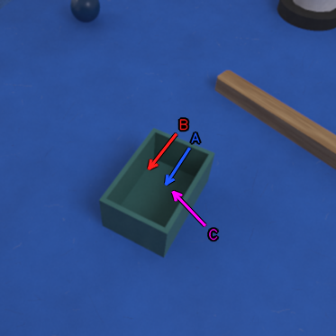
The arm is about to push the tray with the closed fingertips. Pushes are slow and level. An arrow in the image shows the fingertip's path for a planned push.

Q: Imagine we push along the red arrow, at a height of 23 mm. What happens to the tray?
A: It slides, and turns counterclockwise by about 25° (seen from above).
